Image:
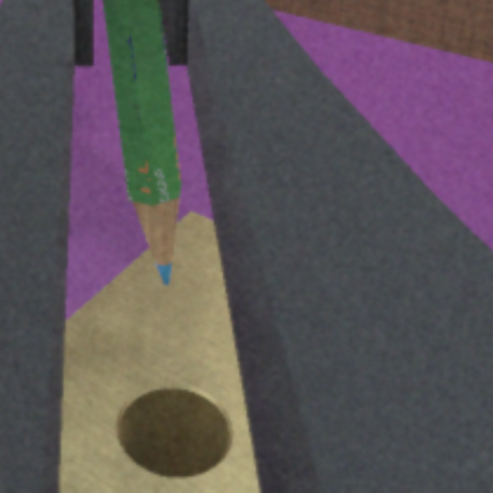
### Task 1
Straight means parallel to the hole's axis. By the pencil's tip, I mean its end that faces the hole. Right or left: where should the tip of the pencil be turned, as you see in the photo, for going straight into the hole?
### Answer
left
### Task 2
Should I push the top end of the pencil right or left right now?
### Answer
Right
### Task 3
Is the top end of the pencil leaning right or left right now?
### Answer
Left
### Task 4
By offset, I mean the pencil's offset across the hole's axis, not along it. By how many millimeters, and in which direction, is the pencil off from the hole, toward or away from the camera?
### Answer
17 mm away from the camera
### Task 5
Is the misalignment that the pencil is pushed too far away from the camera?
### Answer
Yes
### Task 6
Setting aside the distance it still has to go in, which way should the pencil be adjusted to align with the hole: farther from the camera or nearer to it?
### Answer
Nearer
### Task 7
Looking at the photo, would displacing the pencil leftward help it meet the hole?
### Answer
No
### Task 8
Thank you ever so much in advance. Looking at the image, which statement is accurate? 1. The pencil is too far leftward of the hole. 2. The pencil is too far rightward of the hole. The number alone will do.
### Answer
1
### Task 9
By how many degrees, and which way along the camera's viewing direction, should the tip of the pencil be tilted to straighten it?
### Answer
8° away from the camera
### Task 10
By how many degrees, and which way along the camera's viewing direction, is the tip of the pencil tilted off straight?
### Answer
8° toward the camera
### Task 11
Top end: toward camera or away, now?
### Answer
away
